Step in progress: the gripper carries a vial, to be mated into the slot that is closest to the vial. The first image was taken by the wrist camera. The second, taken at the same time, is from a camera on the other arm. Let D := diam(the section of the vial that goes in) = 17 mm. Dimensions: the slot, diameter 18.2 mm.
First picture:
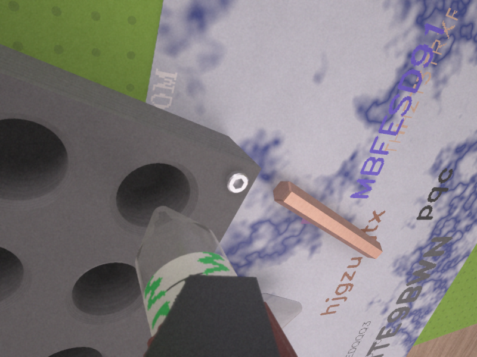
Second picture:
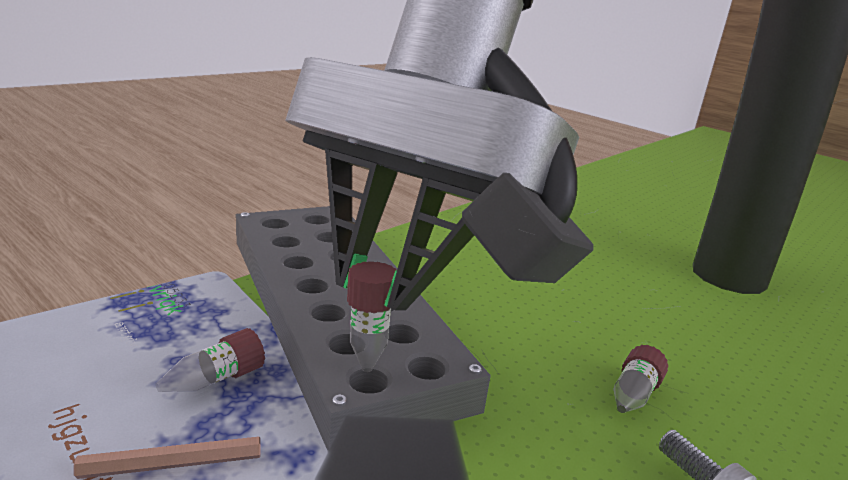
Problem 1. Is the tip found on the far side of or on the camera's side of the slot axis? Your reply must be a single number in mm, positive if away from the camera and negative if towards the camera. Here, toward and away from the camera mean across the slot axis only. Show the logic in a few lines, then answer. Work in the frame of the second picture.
The second picture: tip at (367, 369), slot at (369, 377)
The first picture: tip at (161, 213), slot at (156, 199)
Let g be the gap along the axis, d the offset away from the second picture's camera, and s the offset to the right in the second picture
s ≈ -1.2 mm
In the second picture it looks 3.7 mm out along the axis: 0.79 g + 0.62 d = 3.7
In the first picture it looks -0.1 mm across the axis (right is positive): -0.93 d - 0.38 s = -0.1
Solving: g = 4.2 mm, d = 0.6 mm
So: 0.6
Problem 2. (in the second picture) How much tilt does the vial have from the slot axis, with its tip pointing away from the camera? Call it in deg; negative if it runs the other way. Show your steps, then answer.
If it were straight, the vial would be seen about 53° from end-on
It's seen about 55° from end-on
Its back end leans 55 - 53 = 2° away from the camera, so its tip points towards the camera
So: -2
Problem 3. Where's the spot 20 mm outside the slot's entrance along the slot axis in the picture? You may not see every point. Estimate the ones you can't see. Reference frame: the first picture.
(178, 251)
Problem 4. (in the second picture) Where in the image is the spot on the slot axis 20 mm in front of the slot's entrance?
(371, 341)
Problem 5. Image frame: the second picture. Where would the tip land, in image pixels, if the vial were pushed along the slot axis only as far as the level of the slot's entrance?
(366, 377)
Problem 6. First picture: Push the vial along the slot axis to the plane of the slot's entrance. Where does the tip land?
(157, 204)
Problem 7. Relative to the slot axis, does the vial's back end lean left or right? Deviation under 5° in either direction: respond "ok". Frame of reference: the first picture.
ok
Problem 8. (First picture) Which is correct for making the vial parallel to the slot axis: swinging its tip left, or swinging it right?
left
